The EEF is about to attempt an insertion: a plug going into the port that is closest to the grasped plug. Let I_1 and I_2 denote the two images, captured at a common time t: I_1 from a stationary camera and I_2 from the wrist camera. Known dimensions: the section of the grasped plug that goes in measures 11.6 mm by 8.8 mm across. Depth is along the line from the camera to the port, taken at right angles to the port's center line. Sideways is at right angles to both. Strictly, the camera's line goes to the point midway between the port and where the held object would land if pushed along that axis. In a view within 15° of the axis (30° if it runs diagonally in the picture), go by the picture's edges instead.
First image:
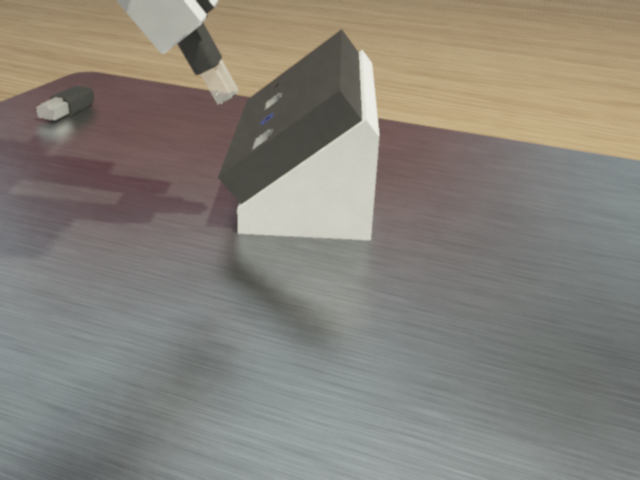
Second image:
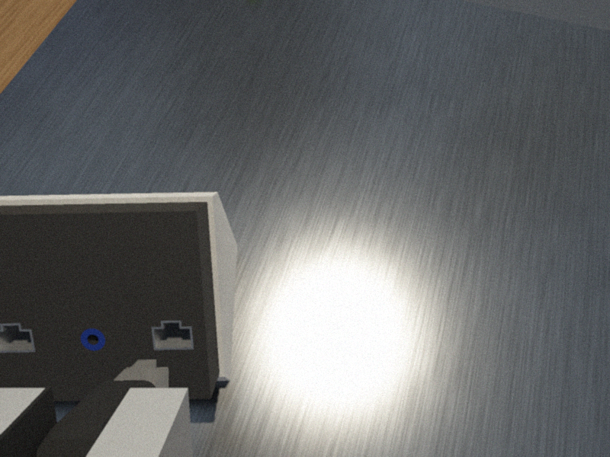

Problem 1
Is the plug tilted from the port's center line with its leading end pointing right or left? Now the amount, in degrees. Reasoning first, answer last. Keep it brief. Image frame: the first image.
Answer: Leading end at x=226, y=97
20 mm back along its center line: x=203, y=55
If it were straight, that would be at x=196, y=60
The difference has a component of 8.2 px right
At about 2.38 px/mm, that's 8.2 / 2.38 = 3.4 mm
Its rear end leans asin(3.4 / 20) = 10° that way, so its leading end points left
=> Left, 10 degrees

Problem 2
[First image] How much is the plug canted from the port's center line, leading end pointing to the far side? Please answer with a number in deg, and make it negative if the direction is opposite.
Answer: +4

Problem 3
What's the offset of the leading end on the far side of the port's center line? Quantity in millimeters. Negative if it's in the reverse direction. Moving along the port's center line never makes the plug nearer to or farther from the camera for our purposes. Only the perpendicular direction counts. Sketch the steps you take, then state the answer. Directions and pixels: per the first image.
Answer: The first image: leading end at x=226, y=97, port at x=261, y=139
The second image: leading end at x=147, y=378, port at x=172, y=338
Let g be the gap along the axis, d the offset away from the first image's camera, and s the offset to the right in the first image
s ≈ 0.0 mm
In the first image it looks 23.1 mm out along the axis: 0.98 g + 0.22 d = 23.1
In the second image it looks -0.1 mm across the axis (right is positive): -0.64 d - 0.77 s = -0.1
Solving: g = 23.5 mm, d = 0.2 mm
=> +0.2
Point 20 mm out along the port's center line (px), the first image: x=232, y=103
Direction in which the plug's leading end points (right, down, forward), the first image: [0.44, 0.79, 0.43]
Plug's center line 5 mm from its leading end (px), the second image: x=141, y=385
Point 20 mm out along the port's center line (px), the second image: x=152, y=371
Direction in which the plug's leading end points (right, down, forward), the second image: [-0.02, -0.05, 1.00]
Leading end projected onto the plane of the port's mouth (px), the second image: x=172, y=338
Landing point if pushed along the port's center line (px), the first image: x=261, y=139

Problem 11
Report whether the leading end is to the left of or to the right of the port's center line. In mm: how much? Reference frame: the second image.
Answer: Left, 0.1 mm
